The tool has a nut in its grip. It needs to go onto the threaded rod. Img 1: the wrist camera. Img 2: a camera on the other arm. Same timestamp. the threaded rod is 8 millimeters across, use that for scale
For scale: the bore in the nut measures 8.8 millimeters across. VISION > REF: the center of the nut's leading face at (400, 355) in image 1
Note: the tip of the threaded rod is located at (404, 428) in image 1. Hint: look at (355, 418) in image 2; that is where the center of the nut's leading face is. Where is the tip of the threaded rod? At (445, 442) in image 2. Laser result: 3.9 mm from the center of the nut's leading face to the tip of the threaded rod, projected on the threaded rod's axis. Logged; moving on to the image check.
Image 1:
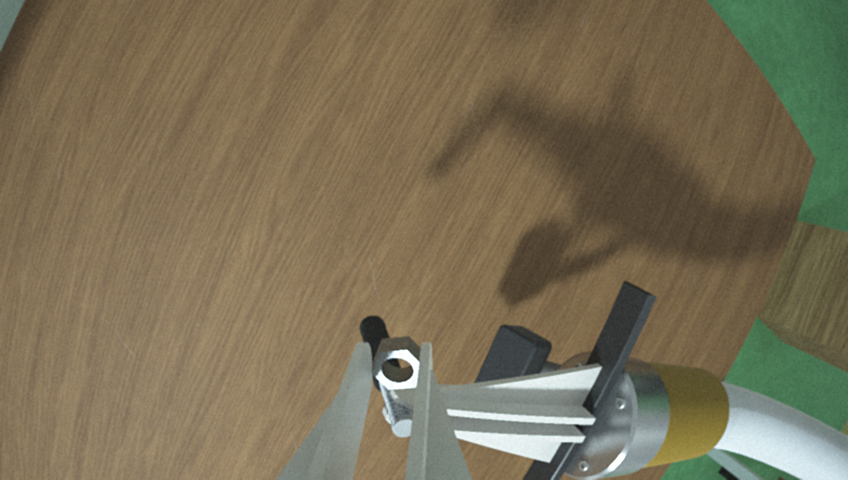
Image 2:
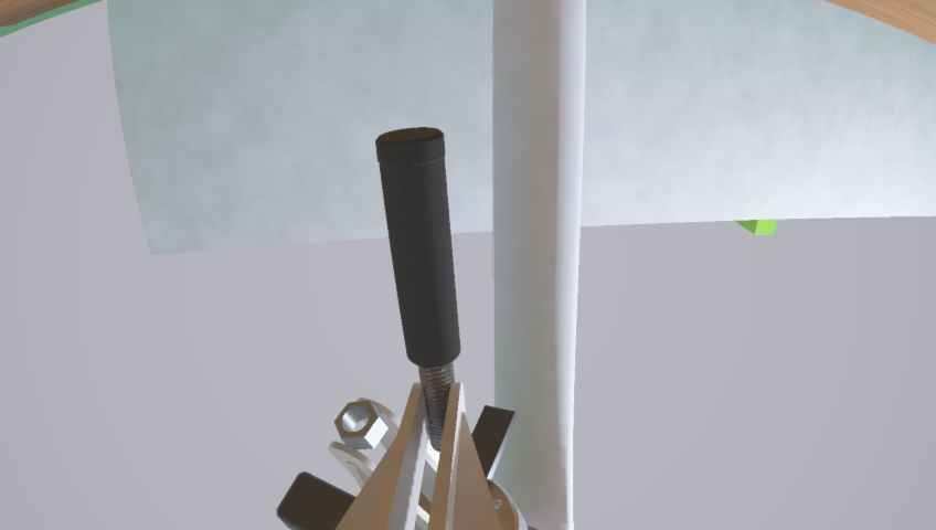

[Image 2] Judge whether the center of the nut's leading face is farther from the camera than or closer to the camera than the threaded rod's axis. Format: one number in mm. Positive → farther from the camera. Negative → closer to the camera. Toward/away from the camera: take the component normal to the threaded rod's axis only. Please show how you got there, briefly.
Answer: Image 2: leading end at (355, 418), threaded rod at (445, 442)
Image 1: leading end at (400, 355), threaded rod at (404, 428)
Let g be the gap along the axis, d the offset away from image 2's camera, and s the offset to the right in image 2
s ≈ -22.5 mm
In image 2 it looks -9.6 mm out along the axis: 0.68 g - 0.73 d - 0.1 s = -9.6
In image 1 it looks 5.0 mm across the axis (right is positive): -0.63 d - 0.78 s = 5.0
Solving: g = 4.0 mm, d = 19.9 mm
So: 19.9
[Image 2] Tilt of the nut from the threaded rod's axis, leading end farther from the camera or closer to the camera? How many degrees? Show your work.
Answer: Leading end at (355, 418)
10 mm back along its center line: (370, 435)
If it were straight, that would be at (362, 442)
The difference has a component of 3.6 px farther from the camera
At about 2.35 px/mm, that's 3.6 / 2.35 = 1.5 mm
Its back end leans asin(1.5 / 10) = 9° that way, so its leading end points closer to the camera
So: 9° closer
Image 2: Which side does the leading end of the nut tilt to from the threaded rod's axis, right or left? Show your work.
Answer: Leading end at (355, 418)
10 mm back along its center line: (370, 435)
If it were straight, that would be at (362, 442)
The difference has a component of 8.8 px right
At about 3.29 px/mm, that's 8.8 / 3.29 = 2.7 mm
Its back end leans asin(2.7 / 10) = 16° that way, so its leading end points left
So: Left
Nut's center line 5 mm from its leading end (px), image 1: (398, 366)
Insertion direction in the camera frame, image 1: [-0.24, -0.25, 0.94]
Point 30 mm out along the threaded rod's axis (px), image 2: (455, 508)
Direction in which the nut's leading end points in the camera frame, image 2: [-0.28, -0.73, -0.62]
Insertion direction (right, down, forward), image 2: [-0.06, -0.89, -0.46]
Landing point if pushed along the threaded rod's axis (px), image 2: (352, 409)
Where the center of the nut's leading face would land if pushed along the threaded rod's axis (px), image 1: (397, 349)
